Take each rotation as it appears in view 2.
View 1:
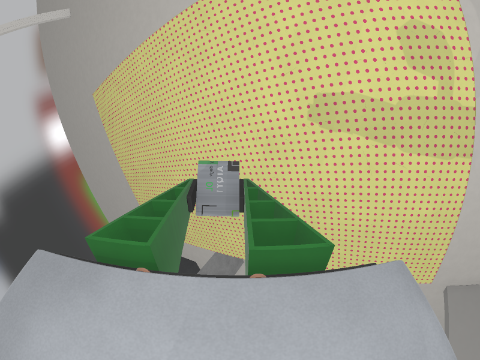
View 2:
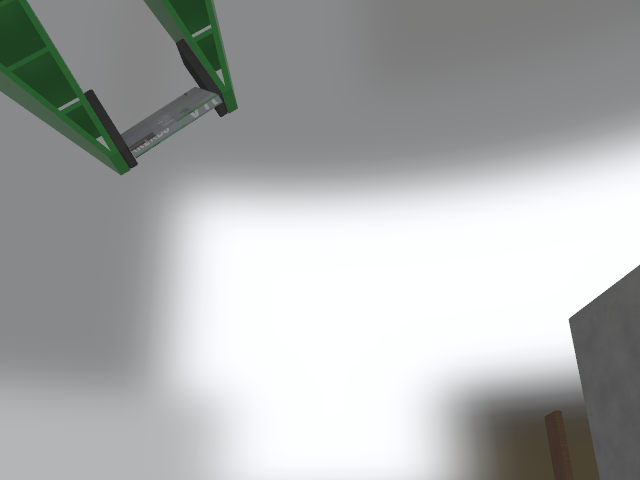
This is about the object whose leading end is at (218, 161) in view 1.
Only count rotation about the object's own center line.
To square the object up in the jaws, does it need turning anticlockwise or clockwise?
clockwise
